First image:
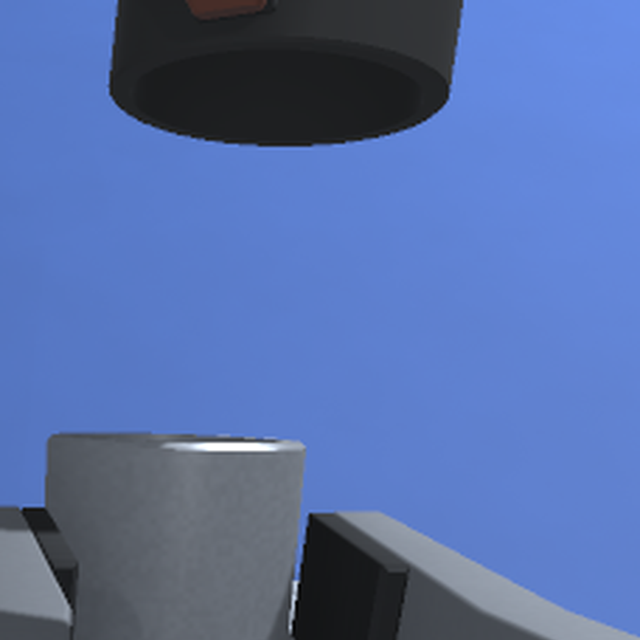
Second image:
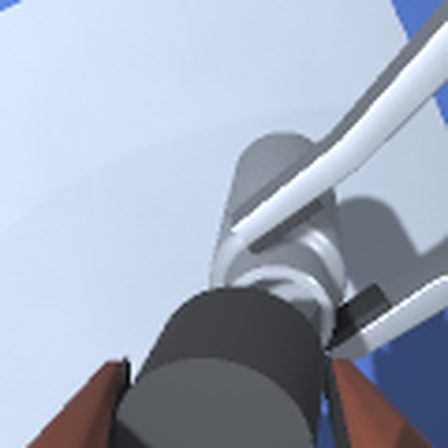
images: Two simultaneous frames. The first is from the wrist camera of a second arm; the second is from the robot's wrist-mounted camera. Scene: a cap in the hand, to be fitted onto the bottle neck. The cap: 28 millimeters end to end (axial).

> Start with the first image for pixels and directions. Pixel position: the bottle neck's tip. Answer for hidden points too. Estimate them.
(174, 438)
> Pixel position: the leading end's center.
(273, 100)
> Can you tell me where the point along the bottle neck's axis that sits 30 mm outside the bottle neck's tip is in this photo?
(198, 81)
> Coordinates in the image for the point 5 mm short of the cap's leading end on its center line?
(281, 39)
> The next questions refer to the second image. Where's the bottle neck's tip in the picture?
(275, 321)
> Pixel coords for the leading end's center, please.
(240, 365)
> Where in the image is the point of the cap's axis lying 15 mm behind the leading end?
(226, 407)
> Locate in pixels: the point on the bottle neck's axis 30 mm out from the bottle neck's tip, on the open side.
(271, 395)
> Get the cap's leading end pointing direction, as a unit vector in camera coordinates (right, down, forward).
[0.17, -0.41, 0.90]
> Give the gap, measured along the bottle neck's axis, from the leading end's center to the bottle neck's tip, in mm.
29.1
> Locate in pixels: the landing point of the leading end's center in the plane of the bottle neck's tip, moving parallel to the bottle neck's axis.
(249, 297)
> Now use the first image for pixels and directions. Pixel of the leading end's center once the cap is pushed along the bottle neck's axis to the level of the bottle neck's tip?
(246, 439)
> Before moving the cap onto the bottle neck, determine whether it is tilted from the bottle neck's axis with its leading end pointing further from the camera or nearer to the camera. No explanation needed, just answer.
Nearer
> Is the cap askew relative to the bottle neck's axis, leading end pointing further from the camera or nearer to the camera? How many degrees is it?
4 degrees nearer
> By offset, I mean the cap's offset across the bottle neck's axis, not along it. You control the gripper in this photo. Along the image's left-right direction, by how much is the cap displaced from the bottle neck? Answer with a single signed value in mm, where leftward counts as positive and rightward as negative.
-6.5 mm
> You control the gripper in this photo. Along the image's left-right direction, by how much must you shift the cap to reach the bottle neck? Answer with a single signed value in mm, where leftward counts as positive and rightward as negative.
+6.5 mm
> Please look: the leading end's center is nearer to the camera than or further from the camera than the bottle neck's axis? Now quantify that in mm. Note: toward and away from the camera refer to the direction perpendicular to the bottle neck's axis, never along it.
3.4 mm further
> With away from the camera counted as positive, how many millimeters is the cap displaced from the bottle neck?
3.4 mm
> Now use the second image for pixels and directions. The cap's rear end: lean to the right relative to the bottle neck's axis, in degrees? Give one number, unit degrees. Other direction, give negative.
-5
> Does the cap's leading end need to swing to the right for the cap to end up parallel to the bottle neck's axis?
No
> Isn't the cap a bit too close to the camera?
Yes
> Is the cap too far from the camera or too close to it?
Too close to the camera, by 4.7 mm.
